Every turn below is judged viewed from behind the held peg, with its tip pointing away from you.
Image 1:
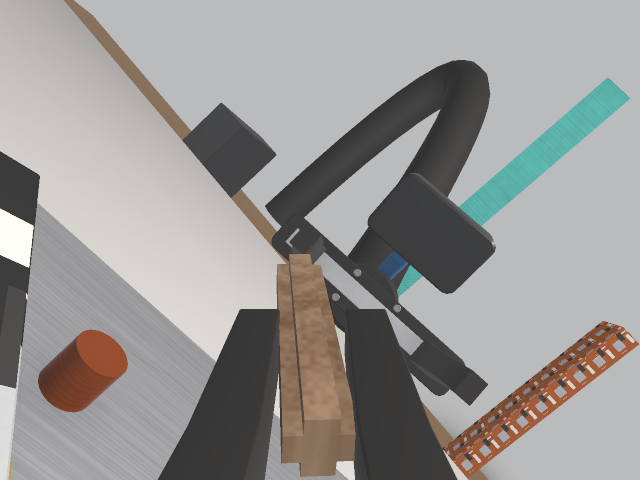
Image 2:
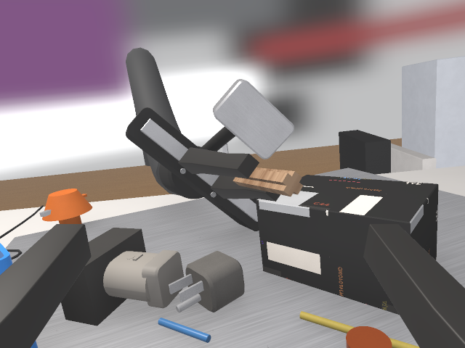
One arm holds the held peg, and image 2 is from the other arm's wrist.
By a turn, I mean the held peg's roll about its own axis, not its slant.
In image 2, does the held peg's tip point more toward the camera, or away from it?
toward

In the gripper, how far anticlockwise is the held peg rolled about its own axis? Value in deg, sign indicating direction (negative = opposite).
-4

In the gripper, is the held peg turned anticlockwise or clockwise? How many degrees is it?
clockwise, 4°
